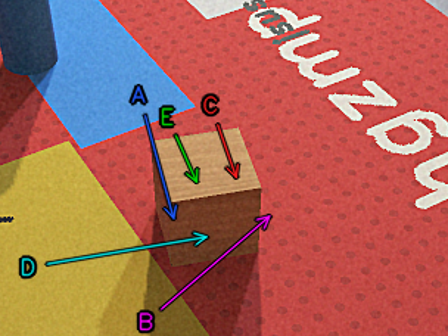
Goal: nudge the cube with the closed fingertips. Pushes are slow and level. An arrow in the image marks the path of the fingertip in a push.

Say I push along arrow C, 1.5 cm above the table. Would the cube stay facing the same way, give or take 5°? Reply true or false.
false
